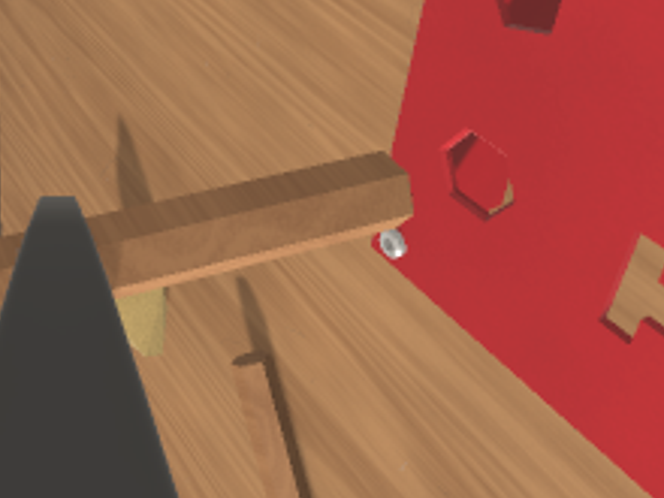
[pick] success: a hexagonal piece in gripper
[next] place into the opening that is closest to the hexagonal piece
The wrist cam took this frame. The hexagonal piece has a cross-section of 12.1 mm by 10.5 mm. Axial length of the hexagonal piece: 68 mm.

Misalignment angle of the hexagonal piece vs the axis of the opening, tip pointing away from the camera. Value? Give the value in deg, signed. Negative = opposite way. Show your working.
Tip at (390, 189)
30 mm back along its center line: (210, 232)
If it were straight, that would be at (223, 250)
The difference has a component of 6.8 px away from the camera
At about 3.27 px/mm, that's 6.8 / 3.27 = 2.1 mm
Its rear end leans asin(2.1 / 30) = 4° that way, so its tip points towards the camera
=> -4
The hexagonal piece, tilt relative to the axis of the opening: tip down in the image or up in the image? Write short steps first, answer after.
Tip at (390, 189)
30 mm back along its center line: (210, 232)
If it were straight, that would be at (223, 250)
The difference has a component of 21.5 px up in the image
At about 7.26 px/mm, that's 21.5 / 7.26 = 3.0 mm
Its rear end leans asin(3.0 / 30) = 6° that way, so its tip points down in the image
=> down
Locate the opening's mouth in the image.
(475, 175)
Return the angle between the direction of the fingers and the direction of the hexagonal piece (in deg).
71
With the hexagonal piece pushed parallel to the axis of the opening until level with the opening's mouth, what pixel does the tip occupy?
(462, 163)
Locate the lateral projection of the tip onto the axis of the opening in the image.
(403, 202)
